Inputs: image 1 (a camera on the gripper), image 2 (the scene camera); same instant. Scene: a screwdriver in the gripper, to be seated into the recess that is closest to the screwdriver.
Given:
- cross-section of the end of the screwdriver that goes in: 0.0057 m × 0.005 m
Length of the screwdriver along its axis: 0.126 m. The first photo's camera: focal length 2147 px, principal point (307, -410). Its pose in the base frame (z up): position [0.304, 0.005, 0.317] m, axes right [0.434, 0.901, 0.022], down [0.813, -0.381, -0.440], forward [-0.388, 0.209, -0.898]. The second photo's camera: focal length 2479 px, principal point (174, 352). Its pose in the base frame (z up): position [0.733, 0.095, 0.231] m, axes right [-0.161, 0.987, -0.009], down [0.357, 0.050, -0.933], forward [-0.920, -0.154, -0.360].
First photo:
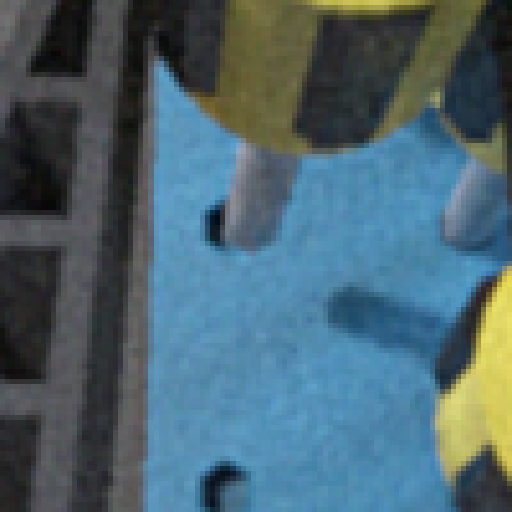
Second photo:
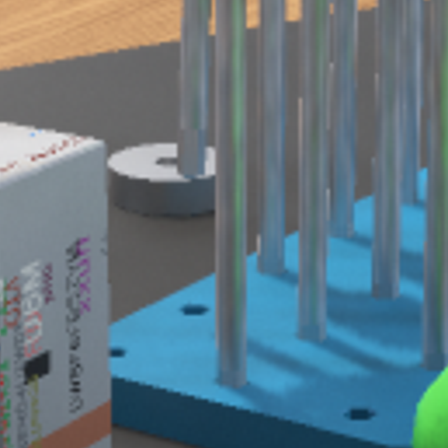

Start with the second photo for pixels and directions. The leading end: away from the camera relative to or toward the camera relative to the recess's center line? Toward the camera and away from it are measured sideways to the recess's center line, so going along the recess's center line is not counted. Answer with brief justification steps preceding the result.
Leading end at (190, 174), recess at (194, 308)
Gap along the axis ≈ 30.2 mm
Pushed straight in, it lands at (191, 319)
Its miss has a component of 10.2 px toward the camera
Scale that way ≈ 1.72 px/mm
Offset = 10.2 / 1.72 = 5.9 mm
Answer: toward
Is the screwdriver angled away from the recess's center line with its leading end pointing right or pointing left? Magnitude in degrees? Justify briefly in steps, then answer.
Leading end at (190, 174)
30 mm back along its center line: (195, 25)
If it were straight, that would be at (189, 24)
The difference has a component of 6.2 px right
At about 5.18 px/mm, that's 6.2 / 5.18 = 1.2 mm
Its top leans asin(1.2 / 30) = 2° that way, so its leading end points left
Answer: 2° left
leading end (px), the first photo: (252, 227)
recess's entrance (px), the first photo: (228, 226)
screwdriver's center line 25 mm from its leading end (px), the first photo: (264, 179)
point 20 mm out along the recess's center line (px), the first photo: (226, 194)
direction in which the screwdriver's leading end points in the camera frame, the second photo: [-0.03, 0.92, 0.38]
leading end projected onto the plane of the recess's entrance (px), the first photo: (252, 272)
